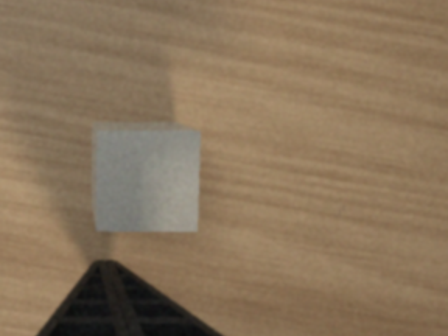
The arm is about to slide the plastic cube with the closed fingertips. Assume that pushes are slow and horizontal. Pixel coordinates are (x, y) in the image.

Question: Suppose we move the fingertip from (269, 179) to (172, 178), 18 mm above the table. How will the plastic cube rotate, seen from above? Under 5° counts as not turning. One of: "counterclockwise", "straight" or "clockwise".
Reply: straight
